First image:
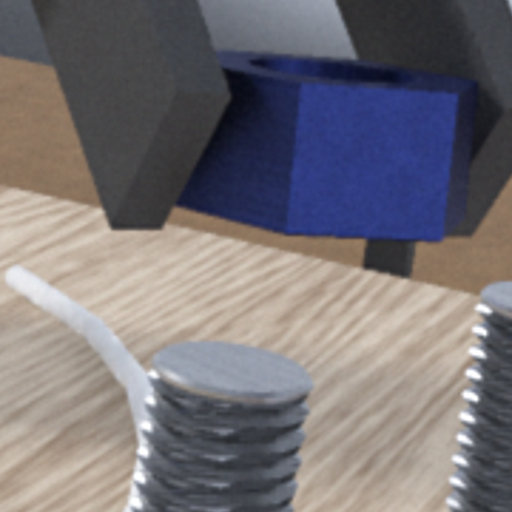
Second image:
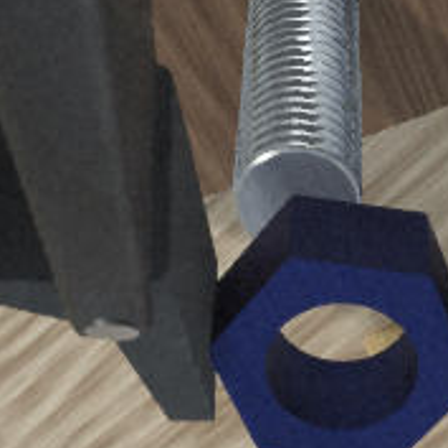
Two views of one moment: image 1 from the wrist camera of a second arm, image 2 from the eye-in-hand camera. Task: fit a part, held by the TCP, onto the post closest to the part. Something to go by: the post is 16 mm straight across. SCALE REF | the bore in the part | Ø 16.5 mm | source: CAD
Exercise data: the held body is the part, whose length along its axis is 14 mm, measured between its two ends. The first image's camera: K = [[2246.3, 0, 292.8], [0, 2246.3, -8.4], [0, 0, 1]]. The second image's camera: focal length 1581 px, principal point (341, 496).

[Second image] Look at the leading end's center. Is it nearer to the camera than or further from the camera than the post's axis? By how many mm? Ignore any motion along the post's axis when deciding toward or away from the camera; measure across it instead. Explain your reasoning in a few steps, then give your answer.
The second image: leading end at (342, 301), post at (297, 204)
The first image: leading end at (319, 213), post at (233, 365)
Let g be the gap along the axis, d the offset away from the second image's camera, and s the offset to the right in the second image
s ≈ 5.5 mm
In the second image it looks 10.6 mm out along the axis: 0.56 g + 0.83 d - 0.02 s = 10.6
In the first image it looks 15.1 mm out along the axis: 0.95 g - 0.27 d + 0.13 s = 15.1
Solving: g = 15.8 mm, d = 2.3 mm
Answer: Further, 2.3 mm
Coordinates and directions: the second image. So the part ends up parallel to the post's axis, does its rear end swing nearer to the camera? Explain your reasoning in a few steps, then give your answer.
Leading end at (342, 301)
10 mm back along its center line: (342, 350)
If it were straight, that would be at (342, 356)
The difference has a component of 6.2 px nearer to the camera
At about 7.12 px/mm, that's 6.2 / 7.12 = 0.9 mm
Its rear end leans asin(0.9 / 10) = 5° that way, so its leading end points further from the camera
Answer: No
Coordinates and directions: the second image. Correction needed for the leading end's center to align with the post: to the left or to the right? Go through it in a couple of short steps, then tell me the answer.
Leading end at (342, 301), post at (297, 204)
Gap along the axis ≈ 15.8 mm
Pushed straight on, it lands at (342, 221)
Its miss has a component of 45.4 px to the right
Scale that way ≈ 8.24 px/mm
Offset = 45.4 / 8.24 = 5.5 mm
Answer: Left
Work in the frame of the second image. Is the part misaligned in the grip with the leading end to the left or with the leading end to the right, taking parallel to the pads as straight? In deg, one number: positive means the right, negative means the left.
0
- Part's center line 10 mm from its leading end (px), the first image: (330, 108)
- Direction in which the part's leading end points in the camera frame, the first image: [-0.10, 0.99, 0.06]
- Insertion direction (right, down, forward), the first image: [-0.14, 0.98, 0.14]
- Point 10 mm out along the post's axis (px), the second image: (295, 253)
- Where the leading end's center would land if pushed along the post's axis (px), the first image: (295, 374)
